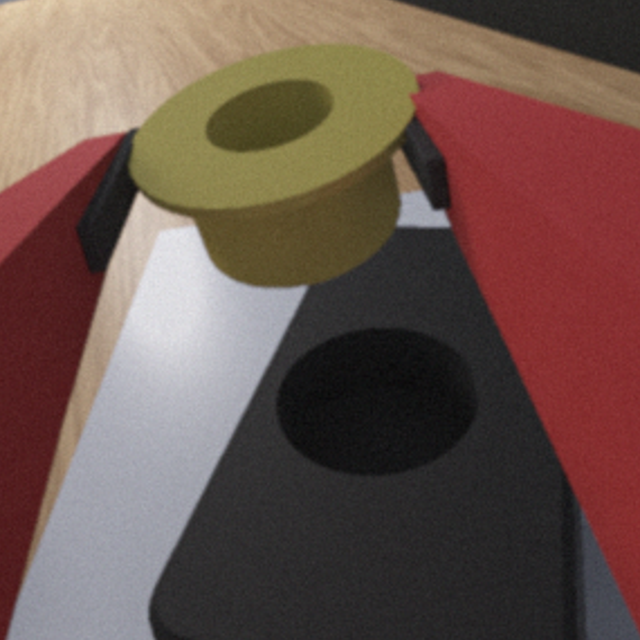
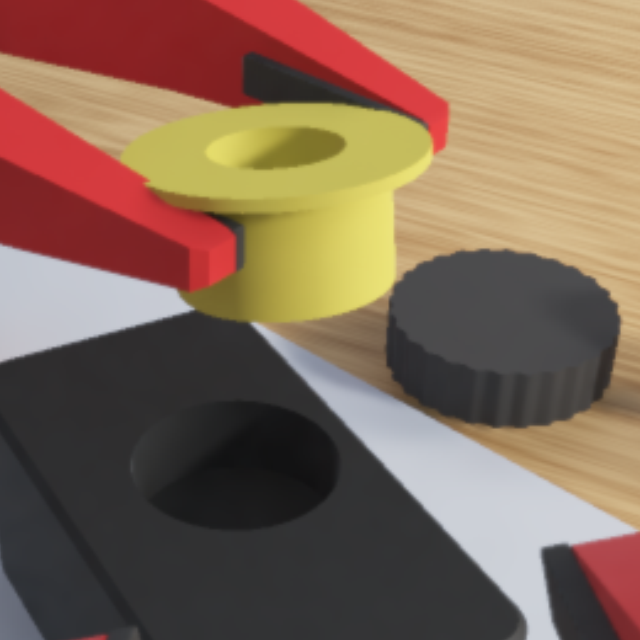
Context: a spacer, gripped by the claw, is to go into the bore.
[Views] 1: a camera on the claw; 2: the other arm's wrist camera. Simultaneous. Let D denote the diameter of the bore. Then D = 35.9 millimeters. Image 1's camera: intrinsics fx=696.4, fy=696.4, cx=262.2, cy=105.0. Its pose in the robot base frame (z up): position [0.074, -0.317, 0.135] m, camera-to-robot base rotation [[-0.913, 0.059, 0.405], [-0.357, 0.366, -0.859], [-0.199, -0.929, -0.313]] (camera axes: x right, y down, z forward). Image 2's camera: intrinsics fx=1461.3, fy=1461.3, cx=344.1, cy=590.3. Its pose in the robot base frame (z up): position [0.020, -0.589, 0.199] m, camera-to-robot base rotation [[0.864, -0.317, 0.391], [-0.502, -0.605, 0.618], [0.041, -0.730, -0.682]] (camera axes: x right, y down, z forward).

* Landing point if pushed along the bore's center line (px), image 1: (334, 379)
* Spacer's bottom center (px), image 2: (285, 278)
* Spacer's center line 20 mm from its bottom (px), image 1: (269, 115)
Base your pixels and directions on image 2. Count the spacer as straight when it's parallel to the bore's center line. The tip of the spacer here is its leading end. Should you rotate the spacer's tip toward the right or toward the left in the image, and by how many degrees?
Toward the left, 5°
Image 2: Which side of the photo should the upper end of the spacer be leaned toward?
The right.
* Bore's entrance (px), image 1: (374, 392)
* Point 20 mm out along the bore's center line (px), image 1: (357, 297)
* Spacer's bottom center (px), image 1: (300, 214)
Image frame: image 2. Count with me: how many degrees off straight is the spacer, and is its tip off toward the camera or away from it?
10 degrees, toward the camera.
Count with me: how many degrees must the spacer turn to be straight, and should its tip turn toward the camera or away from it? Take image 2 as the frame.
10 degrees, away from the camera.
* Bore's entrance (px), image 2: (236, 462)
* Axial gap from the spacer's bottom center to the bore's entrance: 34.7 mm
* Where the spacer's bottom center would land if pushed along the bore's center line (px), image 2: (282, 455)
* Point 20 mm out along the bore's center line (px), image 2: (235, 364)
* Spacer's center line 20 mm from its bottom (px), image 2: (276, 150)
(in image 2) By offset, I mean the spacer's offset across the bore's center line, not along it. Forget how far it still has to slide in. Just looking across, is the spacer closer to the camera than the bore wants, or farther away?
farther away
